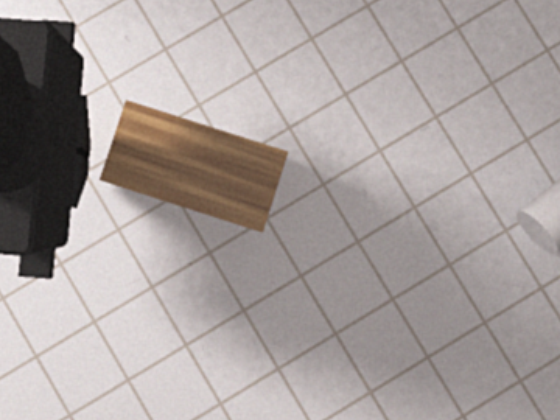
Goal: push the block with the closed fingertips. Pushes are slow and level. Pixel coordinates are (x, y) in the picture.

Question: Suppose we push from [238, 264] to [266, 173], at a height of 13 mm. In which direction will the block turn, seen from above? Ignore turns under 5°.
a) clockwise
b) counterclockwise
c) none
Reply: b
